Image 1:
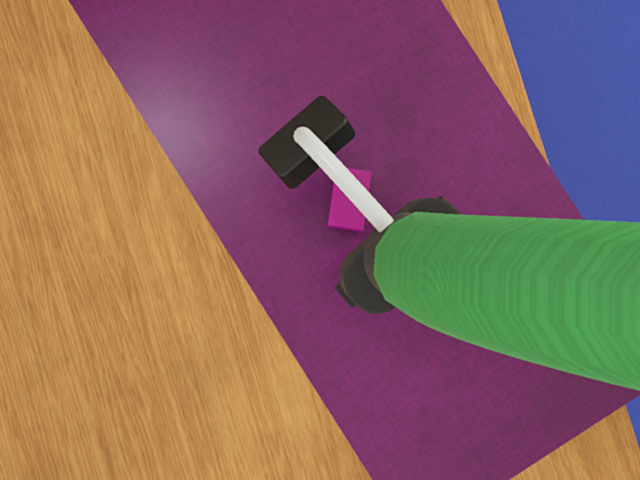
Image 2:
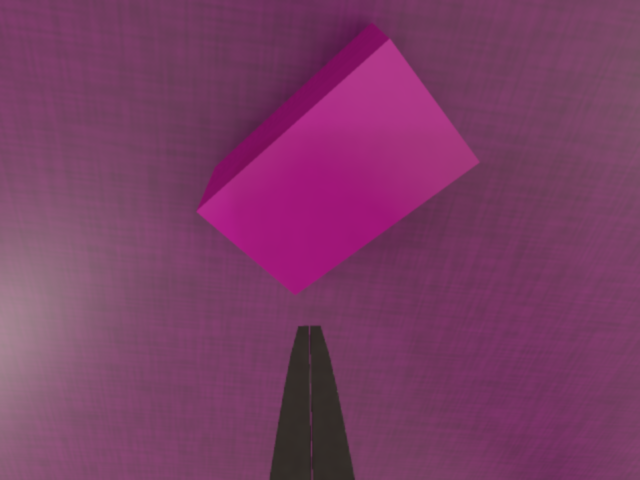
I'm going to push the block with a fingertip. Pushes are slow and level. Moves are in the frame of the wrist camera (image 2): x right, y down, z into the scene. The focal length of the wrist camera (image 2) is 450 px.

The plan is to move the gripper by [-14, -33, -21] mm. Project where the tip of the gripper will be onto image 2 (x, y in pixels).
[253, 227]

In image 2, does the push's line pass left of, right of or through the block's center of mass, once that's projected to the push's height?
Left of it

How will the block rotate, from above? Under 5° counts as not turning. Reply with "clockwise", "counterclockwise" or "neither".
clockwise
